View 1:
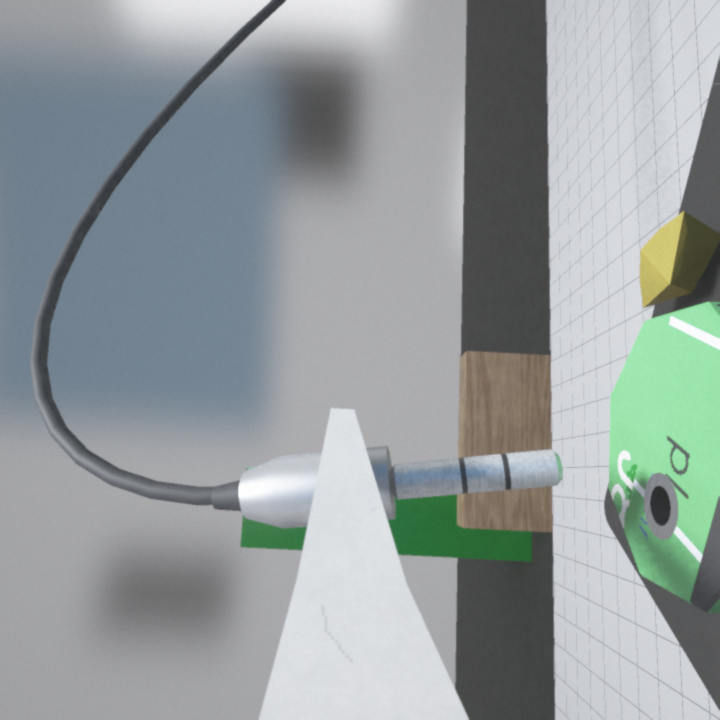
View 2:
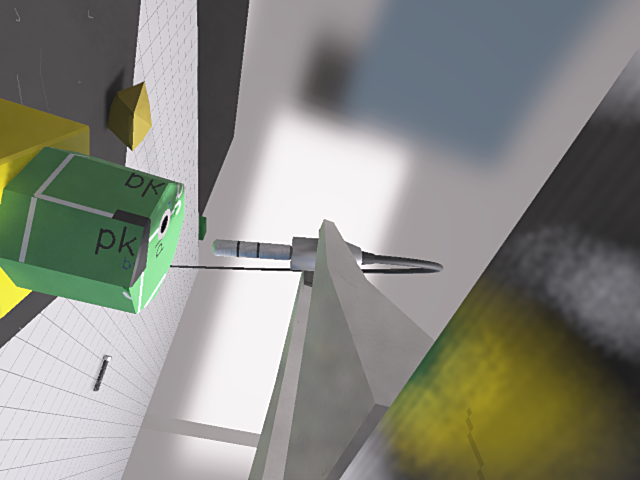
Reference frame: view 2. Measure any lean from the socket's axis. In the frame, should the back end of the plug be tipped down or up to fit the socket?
down

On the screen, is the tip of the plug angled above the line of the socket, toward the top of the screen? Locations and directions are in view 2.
No

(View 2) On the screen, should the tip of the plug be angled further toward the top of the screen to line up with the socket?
Yes

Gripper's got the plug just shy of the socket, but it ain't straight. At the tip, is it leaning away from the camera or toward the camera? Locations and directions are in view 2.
Away

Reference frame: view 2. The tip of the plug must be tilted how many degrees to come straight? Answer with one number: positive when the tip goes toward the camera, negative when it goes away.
+3°

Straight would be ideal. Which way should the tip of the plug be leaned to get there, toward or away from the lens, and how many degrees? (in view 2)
Toward the lens, 3°

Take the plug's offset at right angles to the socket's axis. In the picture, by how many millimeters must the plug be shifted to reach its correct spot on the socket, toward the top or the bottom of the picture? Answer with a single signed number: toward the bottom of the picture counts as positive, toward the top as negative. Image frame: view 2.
-3.3 mm

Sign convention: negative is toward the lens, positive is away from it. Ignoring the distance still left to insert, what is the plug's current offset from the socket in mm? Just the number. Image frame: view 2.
4.9

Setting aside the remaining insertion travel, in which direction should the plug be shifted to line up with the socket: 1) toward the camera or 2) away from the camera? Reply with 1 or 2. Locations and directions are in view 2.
1

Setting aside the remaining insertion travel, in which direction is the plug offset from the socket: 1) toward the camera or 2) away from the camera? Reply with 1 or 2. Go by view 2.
2
